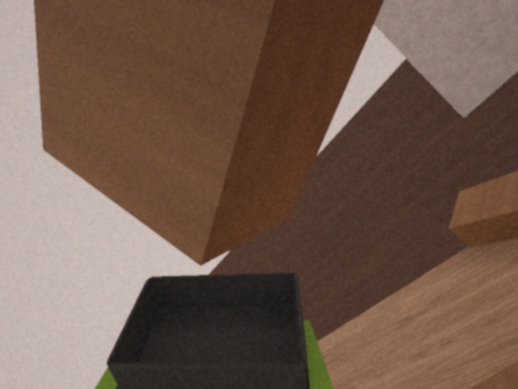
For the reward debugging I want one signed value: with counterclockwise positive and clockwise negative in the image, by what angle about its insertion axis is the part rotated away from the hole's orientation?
-32°
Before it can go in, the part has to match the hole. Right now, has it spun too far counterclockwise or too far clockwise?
clockwise
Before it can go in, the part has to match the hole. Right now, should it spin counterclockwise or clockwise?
counterclockwise
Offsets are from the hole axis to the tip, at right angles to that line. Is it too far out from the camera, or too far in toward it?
Too far out from the camera, 7 mm.
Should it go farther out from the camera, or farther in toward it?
Farther in toward the camera, 7 mm.
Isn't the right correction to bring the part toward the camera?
Yes
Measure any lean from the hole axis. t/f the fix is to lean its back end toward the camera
false
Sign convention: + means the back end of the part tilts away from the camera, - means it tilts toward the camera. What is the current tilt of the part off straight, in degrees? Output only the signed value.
-6
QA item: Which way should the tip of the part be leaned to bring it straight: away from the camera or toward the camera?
The tip should be leaned 6° toward the camera.
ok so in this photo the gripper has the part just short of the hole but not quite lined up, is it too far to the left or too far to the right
too far to the left
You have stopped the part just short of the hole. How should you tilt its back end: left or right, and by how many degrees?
Left, 21°
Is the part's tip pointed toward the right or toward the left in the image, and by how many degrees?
Toward the left, 21°
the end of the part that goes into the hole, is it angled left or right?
left
